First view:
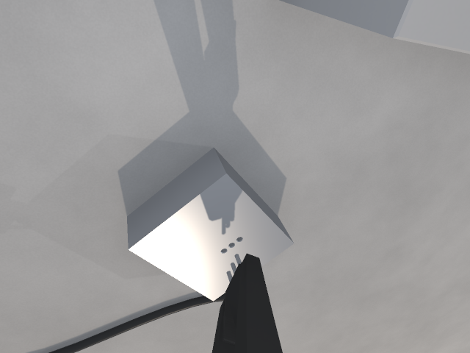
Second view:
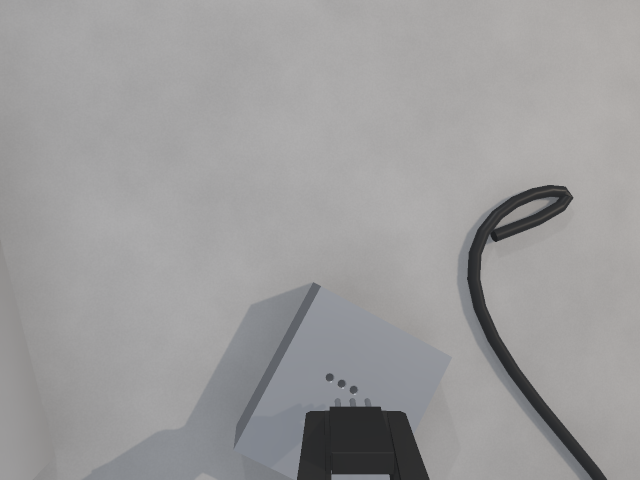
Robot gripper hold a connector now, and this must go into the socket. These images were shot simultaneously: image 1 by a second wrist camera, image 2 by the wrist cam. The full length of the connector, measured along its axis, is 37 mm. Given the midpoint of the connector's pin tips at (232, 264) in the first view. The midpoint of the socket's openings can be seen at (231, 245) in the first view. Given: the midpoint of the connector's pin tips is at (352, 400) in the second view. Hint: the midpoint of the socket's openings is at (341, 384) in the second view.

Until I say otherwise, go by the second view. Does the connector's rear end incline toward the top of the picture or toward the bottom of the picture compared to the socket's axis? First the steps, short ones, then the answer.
Leading end at (352, 400)
30 mm back along its center line: (360, 448)
If it were straight, that would be at (374, 435)
The difference has a component of 12.2 px toward the bottom of the picture
At about 3.67 px/mm, that's 12.2 / 3.67 = 3.3 mm
Its rear end leans asin(3.3 / 30) = 6° that way, so its leading end points toward the top of the picture
Final answer: down
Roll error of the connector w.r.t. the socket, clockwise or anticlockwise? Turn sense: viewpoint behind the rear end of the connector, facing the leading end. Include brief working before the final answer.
Across its leading end, its midline runs from (334, 400) to (370, 400)
Matched to the socket, that would run from (337, 392) to (367, 409)
So it's rolled about 29° anticlockwise
Final answer: anticlockwise
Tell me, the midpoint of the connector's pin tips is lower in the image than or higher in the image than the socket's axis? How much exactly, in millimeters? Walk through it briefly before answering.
Leading end at (352, 400), socket at (341, 384)
Gap along the axis ≈ 11.6 mm
Pushed straight in, it lands at (345, 390)
Its miss has a component of 6.9 px toward the bottom of the picture
Scale that way ≈ 2.75 px/mm
Offset = 6.9 / 2.75 = 2.5 mm
Final answer: 2.5 mm lower
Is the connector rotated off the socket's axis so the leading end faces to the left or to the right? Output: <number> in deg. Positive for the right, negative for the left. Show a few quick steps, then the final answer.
Leading end at (352, 400)
30 mm back along its center line: (360, 448)
If it were straight, that would be at (374, 435)
The difference has a component of 14.3 px to the left
At about 3.54 px/mm, that's 14.3 / 3.54 = 4.0 mm
Its rear end leans asin(4.0 / 30) = 8° that way, so its leading end points to the right
Final answer: 8
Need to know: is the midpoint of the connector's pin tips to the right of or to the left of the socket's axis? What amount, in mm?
1.5 mm right
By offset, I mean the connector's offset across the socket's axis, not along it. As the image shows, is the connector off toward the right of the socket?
Yes
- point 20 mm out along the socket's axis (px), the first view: (243, 275)
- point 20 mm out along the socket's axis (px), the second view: (353, 401)
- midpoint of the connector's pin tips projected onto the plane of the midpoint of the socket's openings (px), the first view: (226, 246)
